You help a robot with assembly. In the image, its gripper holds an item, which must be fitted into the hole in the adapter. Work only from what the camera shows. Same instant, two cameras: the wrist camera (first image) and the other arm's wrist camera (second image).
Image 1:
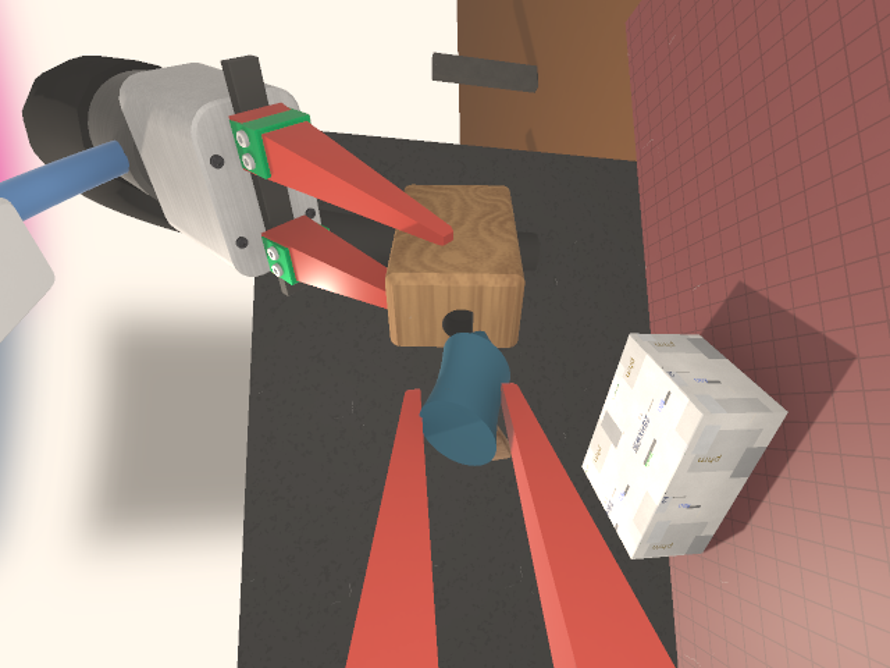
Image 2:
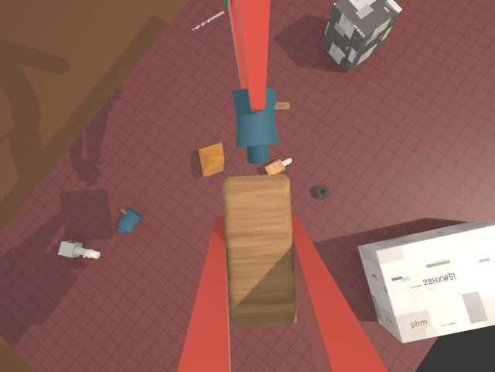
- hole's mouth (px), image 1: [461, 324]
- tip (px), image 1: [482, 344]
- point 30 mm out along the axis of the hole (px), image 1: [460, 404]
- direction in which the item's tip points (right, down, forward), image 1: [0.23, -0.62, 0.75]
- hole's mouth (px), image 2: [257, 175]
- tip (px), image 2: [258, 161]
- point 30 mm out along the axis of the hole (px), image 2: [253, 109]
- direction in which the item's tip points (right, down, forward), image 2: [0.06, 0.97, 0.23]
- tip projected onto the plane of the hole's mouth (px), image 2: [259, 175]
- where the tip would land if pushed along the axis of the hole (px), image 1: [481, 329]
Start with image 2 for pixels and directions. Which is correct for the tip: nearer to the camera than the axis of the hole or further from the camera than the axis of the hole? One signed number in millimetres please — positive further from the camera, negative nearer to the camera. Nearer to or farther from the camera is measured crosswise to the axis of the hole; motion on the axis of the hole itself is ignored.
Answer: 6.0
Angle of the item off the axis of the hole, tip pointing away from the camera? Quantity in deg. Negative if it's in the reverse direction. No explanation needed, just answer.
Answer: 12
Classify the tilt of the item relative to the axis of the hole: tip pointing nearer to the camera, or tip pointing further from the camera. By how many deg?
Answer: 12 degrees further
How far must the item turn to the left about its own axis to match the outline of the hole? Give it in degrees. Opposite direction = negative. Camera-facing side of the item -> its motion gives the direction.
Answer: 30
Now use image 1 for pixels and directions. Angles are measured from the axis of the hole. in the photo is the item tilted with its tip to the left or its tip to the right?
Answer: right
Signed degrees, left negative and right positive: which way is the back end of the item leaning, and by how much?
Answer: -12°
